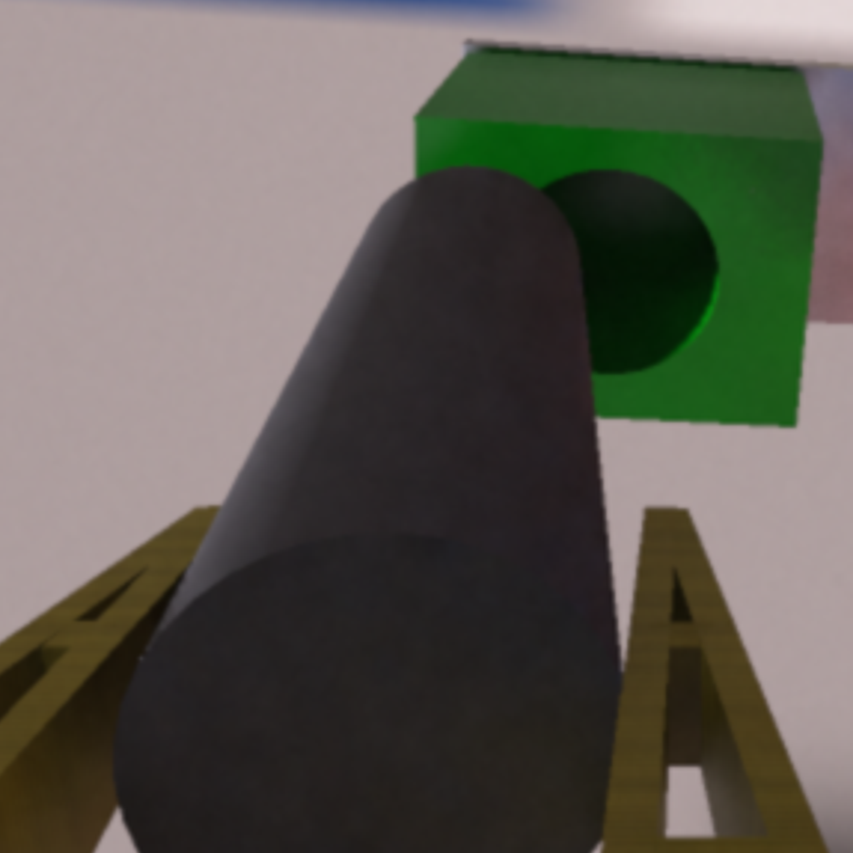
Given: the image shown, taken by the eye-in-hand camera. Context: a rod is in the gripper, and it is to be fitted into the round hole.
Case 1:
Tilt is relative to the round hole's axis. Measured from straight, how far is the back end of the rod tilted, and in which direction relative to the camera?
8°, toward the camera
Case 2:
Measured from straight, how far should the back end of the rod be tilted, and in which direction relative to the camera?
8°, away from the camera
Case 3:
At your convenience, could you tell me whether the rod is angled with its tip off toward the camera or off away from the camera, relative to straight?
Away
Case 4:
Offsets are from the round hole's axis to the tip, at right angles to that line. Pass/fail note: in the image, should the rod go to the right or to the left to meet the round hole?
To the right
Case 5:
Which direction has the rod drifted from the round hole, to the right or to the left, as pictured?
It has drifted to the left.
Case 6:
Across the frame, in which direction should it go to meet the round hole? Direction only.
right
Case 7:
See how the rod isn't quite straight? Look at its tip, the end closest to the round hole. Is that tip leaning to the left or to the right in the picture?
Left
